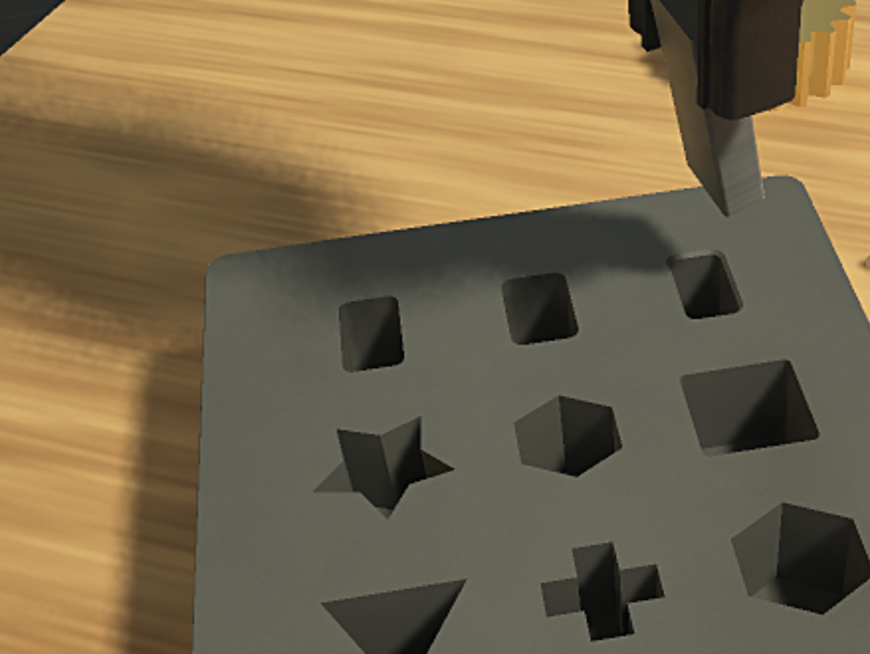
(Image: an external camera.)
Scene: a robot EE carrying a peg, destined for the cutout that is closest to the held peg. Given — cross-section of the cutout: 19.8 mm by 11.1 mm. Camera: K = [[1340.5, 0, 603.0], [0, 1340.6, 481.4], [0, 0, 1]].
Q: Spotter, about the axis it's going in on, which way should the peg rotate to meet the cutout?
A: Clockwise
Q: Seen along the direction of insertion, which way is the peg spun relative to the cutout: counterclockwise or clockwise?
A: It's spun counterclockwise.
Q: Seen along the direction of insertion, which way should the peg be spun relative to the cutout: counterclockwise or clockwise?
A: It should be spun clockwise.
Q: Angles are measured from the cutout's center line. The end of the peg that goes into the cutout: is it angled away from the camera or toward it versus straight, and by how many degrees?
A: Away from the camera, 14°
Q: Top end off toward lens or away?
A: toward
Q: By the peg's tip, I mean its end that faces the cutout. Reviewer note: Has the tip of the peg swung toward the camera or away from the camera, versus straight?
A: The tip has swung 14° away from the camera.
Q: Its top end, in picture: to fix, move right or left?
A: right
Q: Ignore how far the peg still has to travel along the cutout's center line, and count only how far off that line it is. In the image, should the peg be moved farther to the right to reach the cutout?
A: No
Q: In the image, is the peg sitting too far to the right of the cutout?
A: Yes
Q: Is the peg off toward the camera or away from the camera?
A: away from the camera
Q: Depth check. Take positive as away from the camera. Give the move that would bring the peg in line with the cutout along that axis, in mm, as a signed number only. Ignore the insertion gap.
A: -4.4
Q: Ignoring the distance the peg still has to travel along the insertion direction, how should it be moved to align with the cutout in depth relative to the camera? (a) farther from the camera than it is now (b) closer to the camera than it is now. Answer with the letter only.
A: b
